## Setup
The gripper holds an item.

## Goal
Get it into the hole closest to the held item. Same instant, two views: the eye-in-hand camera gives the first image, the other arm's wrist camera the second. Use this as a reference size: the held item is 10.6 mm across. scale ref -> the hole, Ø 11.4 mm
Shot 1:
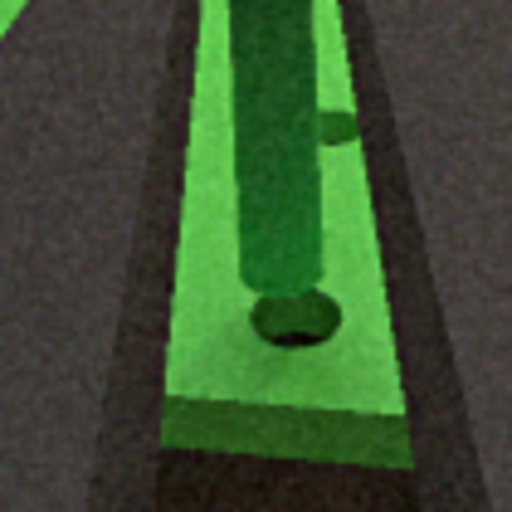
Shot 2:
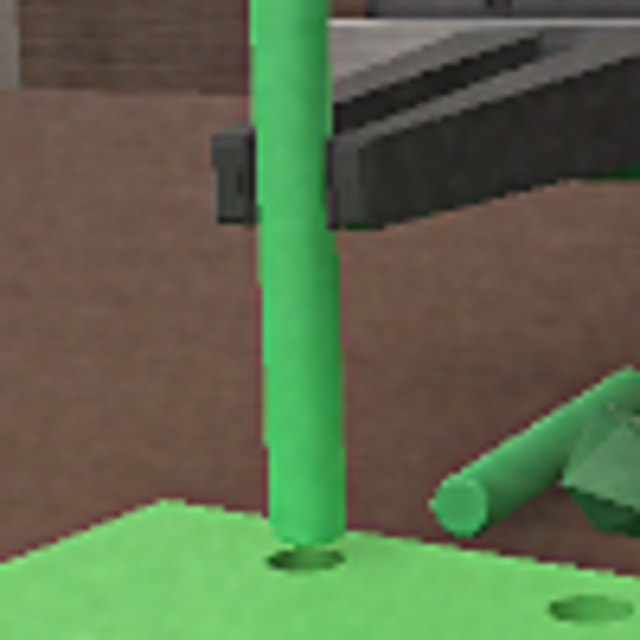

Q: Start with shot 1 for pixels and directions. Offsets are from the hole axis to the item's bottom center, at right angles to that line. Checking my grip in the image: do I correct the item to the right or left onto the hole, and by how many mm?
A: Right, 1.5 mm
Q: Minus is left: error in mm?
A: -1.5 mm
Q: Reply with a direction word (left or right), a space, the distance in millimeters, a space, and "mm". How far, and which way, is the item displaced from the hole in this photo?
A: left 1.5 mm
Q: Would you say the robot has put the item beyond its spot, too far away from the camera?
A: Yes
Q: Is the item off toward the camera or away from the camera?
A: away from the camera
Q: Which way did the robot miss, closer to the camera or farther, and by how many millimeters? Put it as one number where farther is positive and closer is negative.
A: +1.7 mm
